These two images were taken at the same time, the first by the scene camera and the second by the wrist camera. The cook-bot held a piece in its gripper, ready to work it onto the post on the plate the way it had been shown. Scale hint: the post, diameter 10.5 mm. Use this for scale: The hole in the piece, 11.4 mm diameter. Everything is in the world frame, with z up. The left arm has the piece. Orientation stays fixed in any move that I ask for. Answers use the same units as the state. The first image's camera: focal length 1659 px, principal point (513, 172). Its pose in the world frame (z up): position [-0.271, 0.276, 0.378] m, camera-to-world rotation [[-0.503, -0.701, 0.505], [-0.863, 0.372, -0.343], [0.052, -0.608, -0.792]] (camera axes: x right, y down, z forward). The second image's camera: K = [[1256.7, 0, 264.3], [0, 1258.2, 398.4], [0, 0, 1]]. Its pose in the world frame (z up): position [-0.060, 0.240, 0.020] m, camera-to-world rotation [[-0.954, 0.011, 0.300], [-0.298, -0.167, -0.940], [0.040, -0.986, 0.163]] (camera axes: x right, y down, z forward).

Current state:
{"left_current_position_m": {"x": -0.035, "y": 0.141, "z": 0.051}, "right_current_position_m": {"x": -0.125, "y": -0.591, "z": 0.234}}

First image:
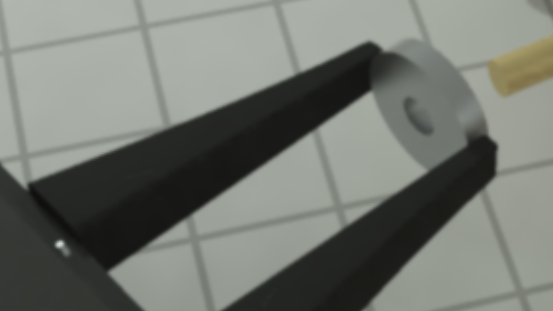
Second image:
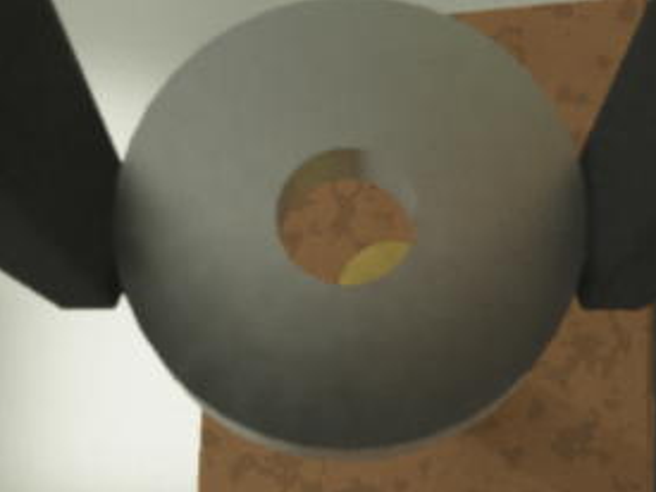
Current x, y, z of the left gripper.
{"x": -0.035, "y": 0.141, "z": 0.051}
